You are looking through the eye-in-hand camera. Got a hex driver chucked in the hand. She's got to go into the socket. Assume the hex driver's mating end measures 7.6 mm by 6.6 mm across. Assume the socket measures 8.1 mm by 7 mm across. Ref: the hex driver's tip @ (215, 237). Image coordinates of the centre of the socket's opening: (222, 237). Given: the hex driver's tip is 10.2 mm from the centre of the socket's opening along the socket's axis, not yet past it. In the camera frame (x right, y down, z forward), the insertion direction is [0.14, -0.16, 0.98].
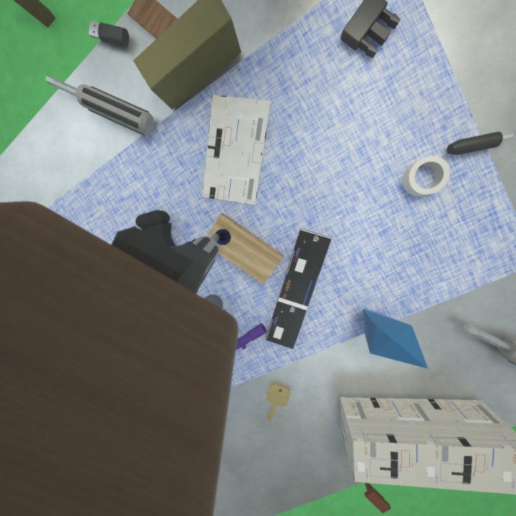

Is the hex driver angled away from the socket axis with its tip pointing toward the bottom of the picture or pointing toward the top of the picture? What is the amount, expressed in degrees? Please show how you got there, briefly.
Tip at (215, 237)
30 mm back along its center line: (209, 244)
If it were straight, that would be at (204, 239)
The difference has a component of 5.8 px toward the bottom of the picture
At about 1.19 px/mm, that's 5.8 / 1.19 = 4.9 mm
Its tail end leans asin(4.9 / 30) = 9° that way, so its tip points toward the top of the picture
Final answer: up, 9°
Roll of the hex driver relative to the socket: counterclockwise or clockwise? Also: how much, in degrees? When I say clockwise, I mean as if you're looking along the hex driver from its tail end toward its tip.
Unclear from this view: somewhere between 31° clockwise and 2° counterclockwise. I'd look again from closer, or from another side.
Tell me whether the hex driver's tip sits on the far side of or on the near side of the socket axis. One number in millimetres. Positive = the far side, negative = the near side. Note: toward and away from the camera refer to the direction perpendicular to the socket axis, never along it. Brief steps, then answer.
Tip at (215, 237), socket at (222, 237)
Gap along the axis ≈ 10.2 mm
Pushed straight in, it lands at (219, 236)
Its miss has a component of 3.1 px to the far side
Scale that way ≈ 0.94 px/mm
Offset = 3.1 / 0.94 = 3.3 mm
Final answer: 3.3
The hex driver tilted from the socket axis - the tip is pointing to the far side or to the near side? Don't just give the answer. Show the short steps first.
Tip at (215, 237)
30 mm back along its center line: (209, 244)
If it were straight, that would be at (204, 239)
The difference has a component of 3.5 px to the near side
At about 1.12 px/mm, that's 3.5 / 1.12 = 3.1 mm
Its tail end leans asin(3.1 / 30) = 6° that way, so its tip points to the far side
Final answer: far side
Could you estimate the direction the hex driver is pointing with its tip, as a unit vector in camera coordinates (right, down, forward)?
[0.00, -0.30, 0.95]
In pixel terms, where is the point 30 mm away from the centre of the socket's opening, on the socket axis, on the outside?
(212, 239)
